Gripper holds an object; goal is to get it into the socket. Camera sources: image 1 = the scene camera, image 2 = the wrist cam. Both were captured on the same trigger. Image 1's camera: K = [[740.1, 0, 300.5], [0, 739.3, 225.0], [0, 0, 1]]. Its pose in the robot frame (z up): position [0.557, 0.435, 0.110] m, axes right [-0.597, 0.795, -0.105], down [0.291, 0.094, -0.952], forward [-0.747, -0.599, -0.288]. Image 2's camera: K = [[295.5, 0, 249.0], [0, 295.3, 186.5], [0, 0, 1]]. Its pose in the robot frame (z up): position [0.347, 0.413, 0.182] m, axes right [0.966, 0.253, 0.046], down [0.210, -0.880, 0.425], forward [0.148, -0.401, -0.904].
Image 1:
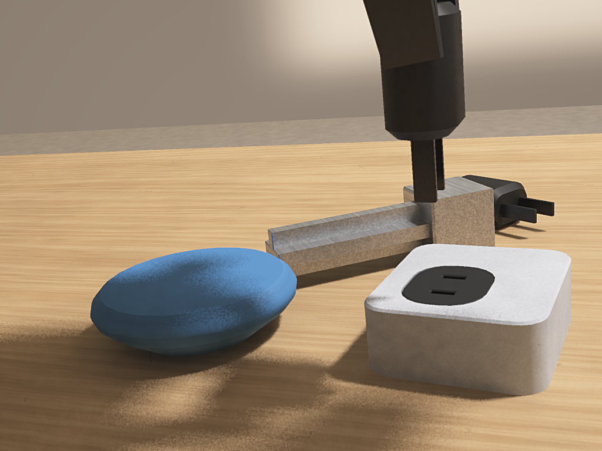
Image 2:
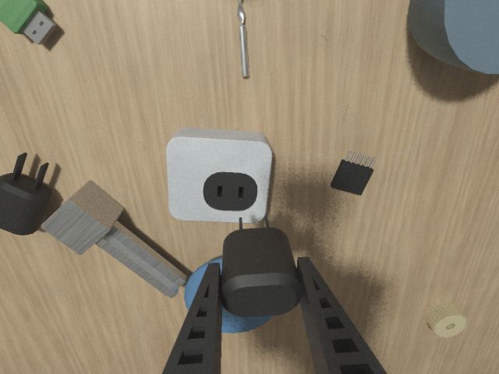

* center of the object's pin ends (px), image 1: [430, 195]
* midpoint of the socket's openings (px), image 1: [448, 284]
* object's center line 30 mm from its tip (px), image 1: [424, 90]
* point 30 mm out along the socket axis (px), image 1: [443, 191]
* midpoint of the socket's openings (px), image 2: [230, 192]
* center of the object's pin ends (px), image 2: [253, 221]
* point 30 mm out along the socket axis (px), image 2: [229, 218]
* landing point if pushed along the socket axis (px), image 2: [250, 193]
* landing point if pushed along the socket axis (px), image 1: [436, 299]
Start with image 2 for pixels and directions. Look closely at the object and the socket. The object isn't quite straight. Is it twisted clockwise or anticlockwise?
anticlockwise
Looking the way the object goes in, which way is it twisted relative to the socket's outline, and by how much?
Counterclockwise, 7°
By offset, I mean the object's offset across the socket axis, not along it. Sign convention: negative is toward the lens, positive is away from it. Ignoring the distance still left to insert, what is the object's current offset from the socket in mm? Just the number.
1.5
